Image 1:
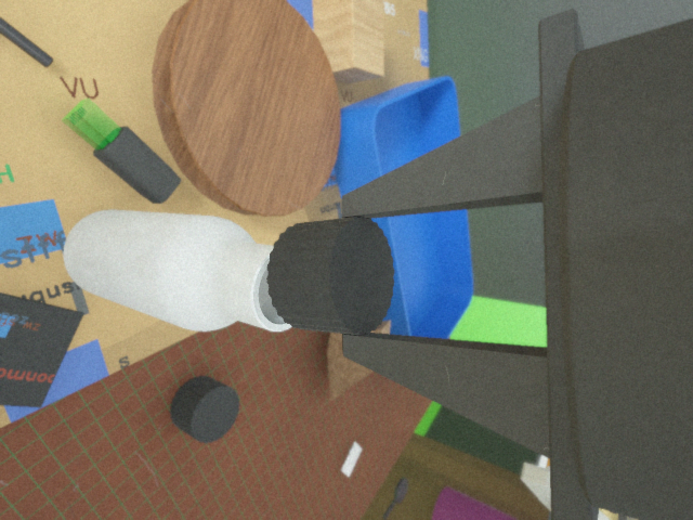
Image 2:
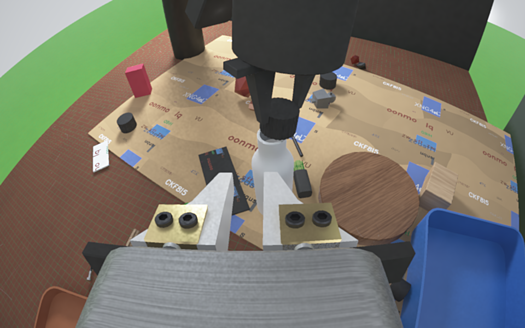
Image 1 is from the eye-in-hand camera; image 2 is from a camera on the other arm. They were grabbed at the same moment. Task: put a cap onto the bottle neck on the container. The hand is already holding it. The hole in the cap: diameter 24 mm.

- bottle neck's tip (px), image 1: [285, 289]
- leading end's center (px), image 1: [306, 275]
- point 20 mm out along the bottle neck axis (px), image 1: [343, 302]
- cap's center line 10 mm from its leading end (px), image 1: [335, 275]
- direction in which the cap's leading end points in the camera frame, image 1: [-0.81, 0.03, 0.58]
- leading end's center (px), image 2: [277, 128]
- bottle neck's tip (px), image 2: [271, 133]
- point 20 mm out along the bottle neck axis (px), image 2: [271, 114]
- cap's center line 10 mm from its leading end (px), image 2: [279, 117]
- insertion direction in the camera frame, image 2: [0.04, 0.63, 0.77]
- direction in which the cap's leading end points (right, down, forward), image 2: [-0.07, 0.69, 0.72]
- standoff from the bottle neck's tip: 5.1 mm
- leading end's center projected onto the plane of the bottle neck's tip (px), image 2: [277, 132]
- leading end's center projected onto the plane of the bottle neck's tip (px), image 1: [292, 273]
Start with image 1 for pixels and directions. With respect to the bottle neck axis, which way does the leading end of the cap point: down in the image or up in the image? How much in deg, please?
8° down
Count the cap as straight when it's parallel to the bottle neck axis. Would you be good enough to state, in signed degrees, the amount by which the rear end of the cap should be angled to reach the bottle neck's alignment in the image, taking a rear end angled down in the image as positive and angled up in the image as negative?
+8°
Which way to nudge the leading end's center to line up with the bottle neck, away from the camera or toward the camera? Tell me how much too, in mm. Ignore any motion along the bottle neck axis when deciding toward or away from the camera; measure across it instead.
1.5 mm toward
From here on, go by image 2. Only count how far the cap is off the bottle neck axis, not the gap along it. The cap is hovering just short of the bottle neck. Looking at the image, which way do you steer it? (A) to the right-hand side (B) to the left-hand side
B
